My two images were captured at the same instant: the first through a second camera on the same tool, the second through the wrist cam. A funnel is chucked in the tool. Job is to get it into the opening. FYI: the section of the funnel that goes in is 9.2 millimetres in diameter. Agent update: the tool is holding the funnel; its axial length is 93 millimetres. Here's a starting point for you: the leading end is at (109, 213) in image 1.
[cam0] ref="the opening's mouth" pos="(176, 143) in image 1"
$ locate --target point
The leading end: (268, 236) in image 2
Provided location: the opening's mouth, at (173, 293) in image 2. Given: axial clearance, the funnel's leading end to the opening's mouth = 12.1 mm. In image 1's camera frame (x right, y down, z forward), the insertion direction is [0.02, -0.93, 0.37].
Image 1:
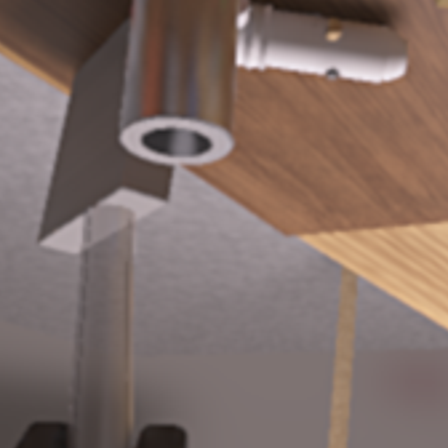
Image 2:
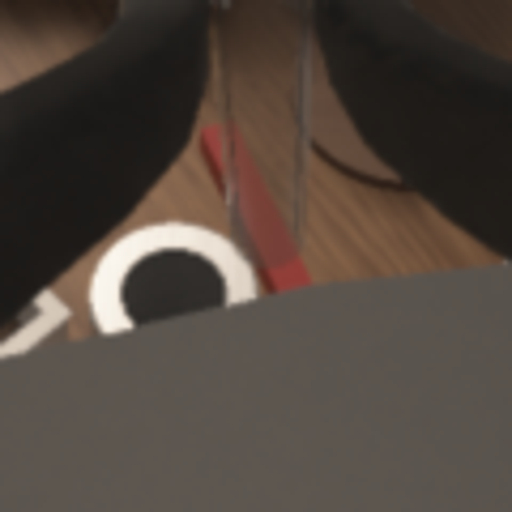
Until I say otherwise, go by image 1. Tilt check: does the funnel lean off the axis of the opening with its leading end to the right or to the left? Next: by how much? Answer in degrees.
3° left
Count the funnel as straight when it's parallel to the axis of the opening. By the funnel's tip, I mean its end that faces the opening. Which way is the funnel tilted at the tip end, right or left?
Left
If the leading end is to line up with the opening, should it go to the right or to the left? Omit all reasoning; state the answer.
right
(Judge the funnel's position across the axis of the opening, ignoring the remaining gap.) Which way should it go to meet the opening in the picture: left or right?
Right
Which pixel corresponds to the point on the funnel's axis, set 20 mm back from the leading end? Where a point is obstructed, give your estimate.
(104, 345)
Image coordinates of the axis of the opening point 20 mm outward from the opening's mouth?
(167, 266)
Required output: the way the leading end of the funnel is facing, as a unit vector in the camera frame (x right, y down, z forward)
[-0.04, -0.93, 0.37]
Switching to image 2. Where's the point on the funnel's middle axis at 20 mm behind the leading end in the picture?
(264, 120)
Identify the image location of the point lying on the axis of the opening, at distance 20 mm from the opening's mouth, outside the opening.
(174, 190)
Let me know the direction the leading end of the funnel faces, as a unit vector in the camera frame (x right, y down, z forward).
[0.09, 0.70, 0.71]
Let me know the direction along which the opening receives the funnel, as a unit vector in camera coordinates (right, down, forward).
[0.03, 0.70, 0.72]
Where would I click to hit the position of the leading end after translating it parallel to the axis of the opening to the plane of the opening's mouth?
(262, 296)
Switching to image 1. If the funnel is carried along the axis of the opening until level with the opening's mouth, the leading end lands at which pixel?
(117, 140)
